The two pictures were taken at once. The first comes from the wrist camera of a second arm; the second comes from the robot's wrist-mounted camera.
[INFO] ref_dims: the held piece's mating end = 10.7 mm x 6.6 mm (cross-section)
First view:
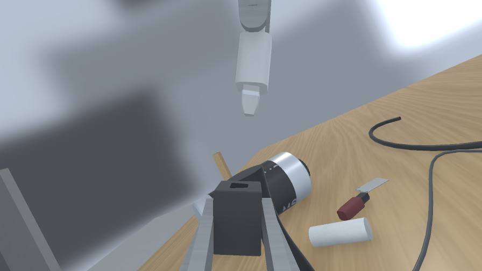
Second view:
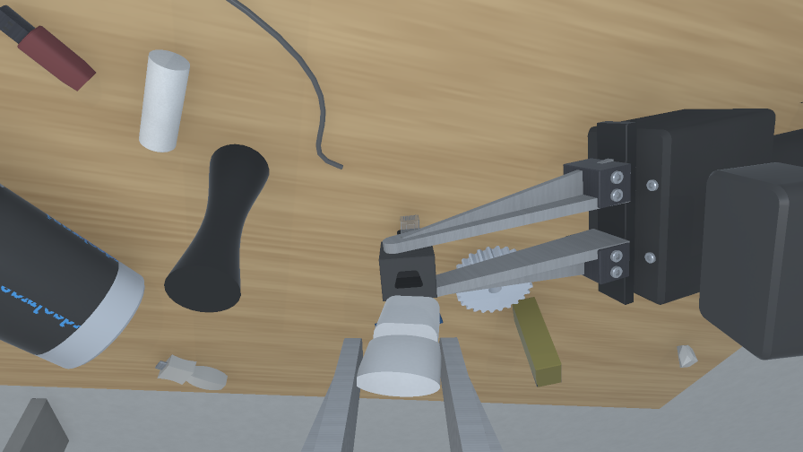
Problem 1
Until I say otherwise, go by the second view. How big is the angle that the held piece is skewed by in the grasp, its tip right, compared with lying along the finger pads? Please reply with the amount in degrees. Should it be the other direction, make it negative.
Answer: 6.9

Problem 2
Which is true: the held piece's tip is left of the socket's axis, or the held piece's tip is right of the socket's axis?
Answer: Right

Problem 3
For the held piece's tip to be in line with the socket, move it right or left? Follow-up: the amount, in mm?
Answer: Left, 1.9 mm

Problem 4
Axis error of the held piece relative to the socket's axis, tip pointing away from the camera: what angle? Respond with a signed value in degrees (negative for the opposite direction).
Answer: 4.4

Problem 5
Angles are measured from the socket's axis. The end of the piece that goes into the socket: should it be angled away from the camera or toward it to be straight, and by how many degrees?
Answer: Toward the camera, 4.4°

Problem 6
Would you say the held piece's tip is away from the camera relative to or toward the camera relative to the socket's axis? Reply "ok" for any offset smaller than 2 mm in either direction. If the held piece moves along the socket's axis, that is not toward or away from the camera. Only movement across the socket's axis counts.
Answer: Toward

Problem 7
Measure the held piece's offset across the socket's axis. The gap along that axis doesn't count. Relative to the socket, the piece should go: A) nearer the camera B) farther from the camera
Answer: B

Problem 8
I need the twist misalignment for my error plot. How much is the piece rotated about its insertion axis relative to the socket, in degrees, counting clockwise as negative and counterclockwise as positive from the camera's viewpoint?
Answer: -3.9°
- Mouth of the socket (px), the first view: (239, 185)
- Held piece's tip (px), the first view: (249, 115)
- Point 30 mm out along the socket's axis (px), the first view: (240, 112)
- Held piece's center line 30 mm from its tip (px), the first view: (256, 43)
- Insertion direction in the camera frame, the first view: [-0.01, 1.00, 0.01]
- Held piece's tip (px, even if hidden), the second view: (415, 302)
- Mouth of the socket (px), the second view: (408, 279)
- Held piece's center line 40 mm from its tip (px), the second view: (401, 363)
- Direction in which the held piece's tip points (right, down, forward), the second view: [0.12, -0.21, 0.97]
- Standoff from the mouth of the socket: 28.7 mm
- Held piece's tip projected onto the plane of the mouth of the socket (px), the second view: (412, 270)
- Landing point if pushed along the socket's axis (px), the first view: (248, 186)
